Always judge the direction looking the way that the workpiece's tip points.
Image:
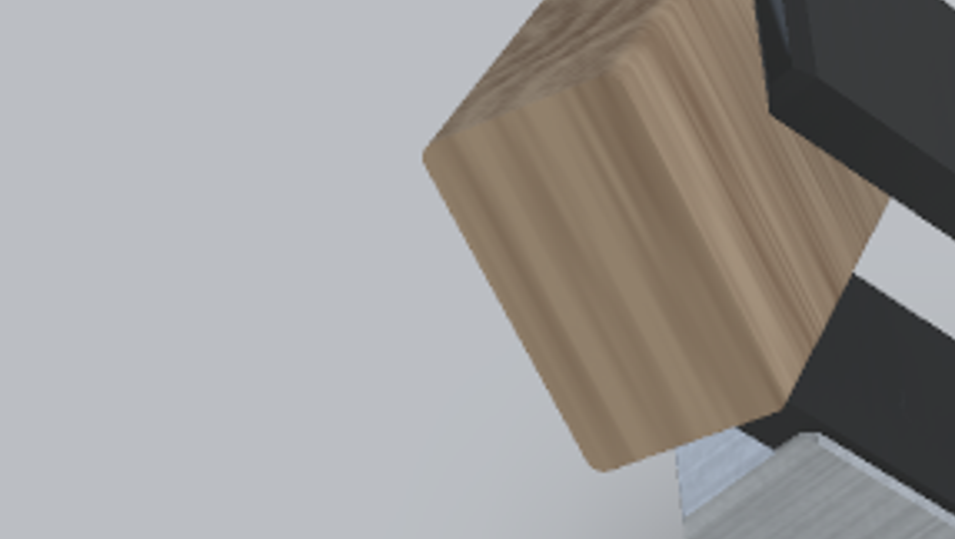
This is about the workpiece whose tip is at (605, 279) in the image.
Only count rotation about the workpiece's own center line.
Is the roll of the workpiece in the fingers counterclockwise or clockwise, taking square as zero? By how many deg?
counterclockwise, 15.4°
